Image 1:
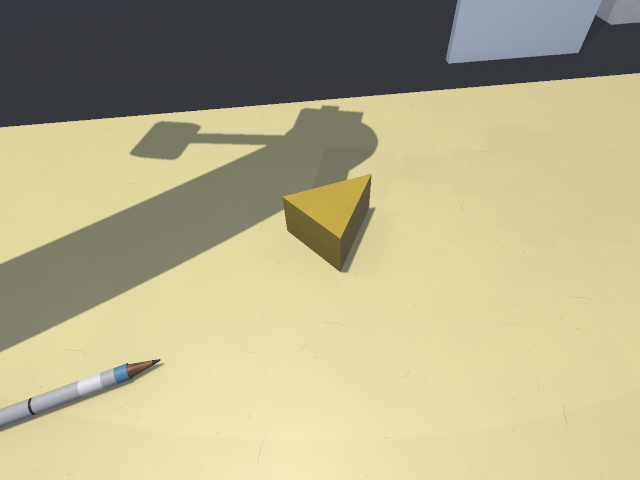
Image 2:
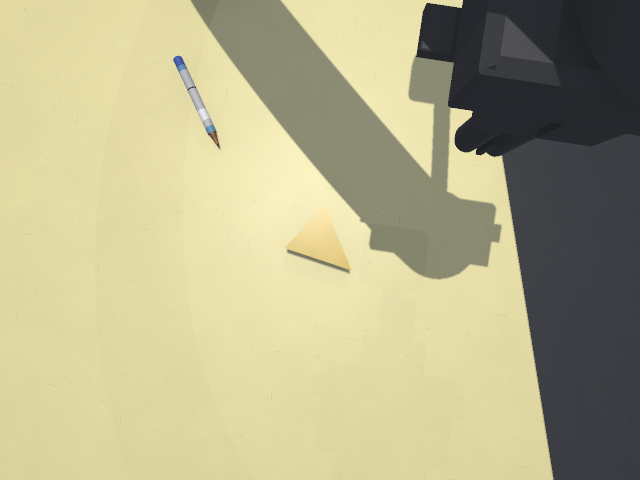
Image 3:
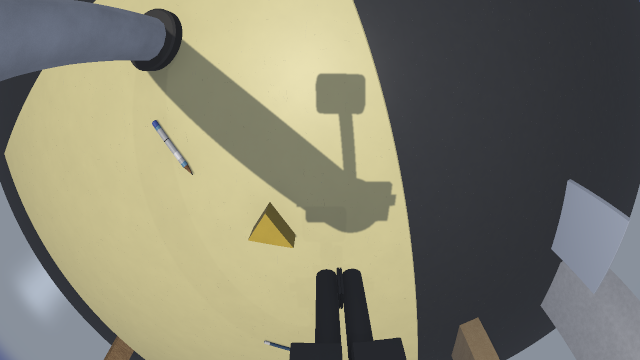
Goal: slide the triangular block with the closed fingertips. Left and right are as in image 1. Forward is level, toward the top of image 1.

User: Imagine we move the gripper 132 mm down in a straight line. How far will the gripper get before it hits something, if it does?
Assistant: All the way
